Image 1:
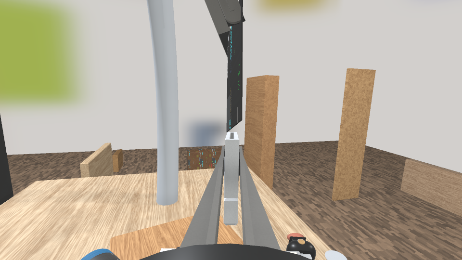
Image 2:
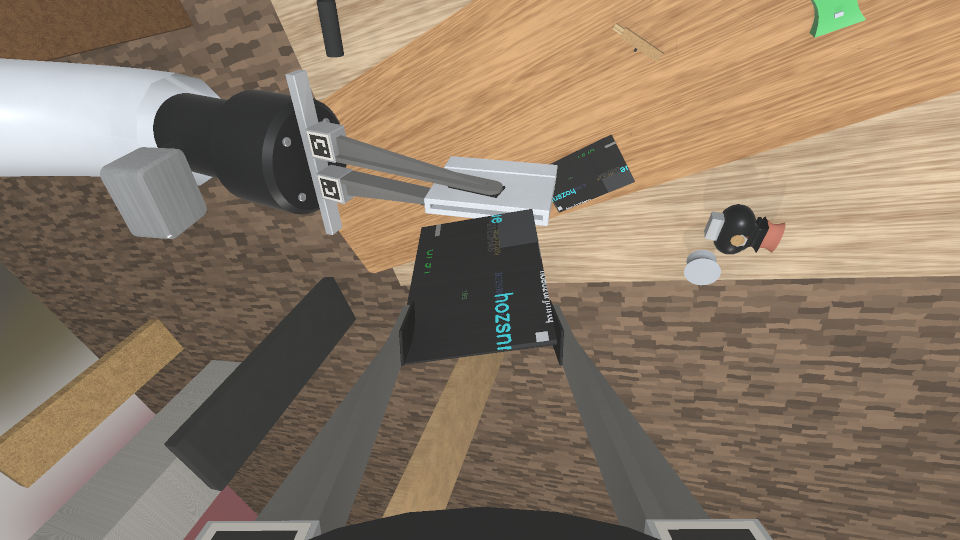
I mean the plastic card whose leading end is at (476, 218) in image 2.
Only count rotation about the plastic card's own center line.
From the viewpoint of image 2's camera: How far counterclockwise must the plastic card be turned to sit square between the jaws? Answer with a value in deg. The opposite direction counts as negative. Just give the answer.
-11

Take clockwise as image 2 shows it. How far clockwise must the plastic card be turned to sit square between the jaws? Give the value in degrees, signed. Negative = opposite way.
11

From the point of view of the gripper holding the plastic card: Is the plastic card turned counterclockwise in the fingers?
yes

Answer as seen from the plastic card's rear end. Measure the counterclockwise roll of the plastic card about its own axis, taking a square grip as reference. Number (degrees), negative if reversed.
11
